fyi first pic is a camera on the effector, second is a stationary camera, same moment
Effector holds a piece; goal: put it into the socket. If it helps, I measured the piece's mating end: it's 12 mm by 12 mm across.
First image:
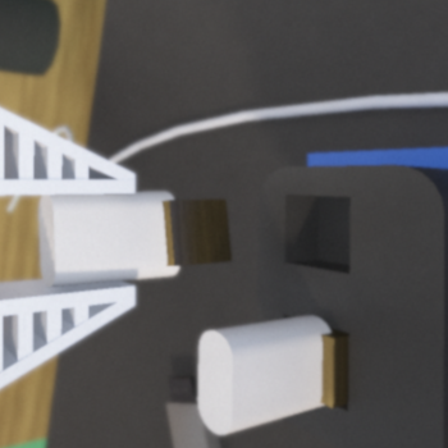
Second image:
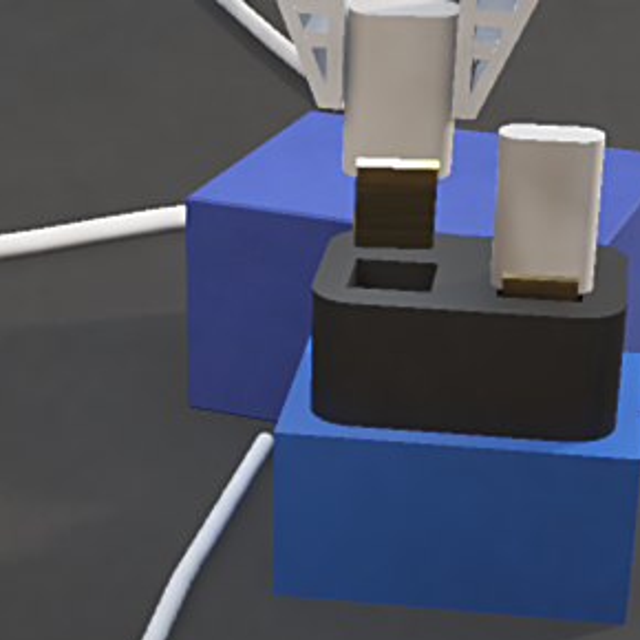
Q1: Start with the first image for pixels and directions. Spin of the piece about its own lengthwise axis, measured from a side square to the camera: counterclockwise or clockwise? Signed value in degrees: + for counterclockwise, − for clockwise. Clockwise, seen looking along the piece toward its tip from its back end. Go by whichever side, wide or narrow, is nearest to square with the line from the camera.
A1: 0

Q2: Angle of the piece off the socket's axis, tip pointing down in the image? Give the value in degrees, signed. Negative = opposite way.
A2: -1

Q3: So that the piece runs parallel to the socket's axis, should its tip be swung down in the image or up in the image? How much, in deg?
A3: down, 1°

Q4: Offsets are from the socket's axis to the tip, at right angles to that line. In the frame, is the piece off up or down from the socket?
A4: up

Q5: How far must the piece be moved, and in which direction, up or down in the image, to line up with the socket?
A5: 0.7 mm down

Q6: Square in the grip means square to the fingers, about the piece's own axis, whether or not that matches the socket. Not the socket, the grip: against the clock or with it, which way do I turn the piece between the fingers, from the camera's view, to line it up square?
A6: with

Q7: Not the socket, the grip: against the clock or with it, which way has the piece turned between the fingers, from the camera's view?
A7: against

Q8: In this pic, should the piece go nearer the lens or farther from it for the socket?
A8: Nearer

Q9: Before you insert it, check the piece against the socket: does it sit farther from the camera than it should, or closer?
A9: Farther

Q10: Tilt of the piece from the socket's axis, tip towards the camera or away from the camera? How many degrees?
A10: towards, 5°

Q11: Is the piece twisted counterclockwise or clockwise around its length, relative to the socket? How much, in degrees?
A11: counterclockwise, 8°

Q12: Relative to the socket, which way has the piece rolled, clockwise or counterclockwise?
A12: counterclockwise
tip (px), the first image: [210, 231]
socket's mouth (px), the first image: [315, 231]
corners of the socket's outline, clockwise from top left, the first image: [285, 194], [350, 196], [349, 274], [284, 262]
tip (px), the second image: [392, 232]
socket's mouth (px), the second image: [393, 275]
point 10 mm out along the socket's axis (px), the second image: [395, 216]
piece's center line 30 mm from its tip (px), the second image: [403, 44]
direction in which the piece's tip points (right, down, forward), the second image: [-0.02, 0.84, 0.54]
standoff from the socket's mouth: 12.5 mm
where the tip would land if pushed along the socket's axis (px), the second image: [389, 308]
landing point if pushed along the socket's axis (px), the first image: [253, 229]
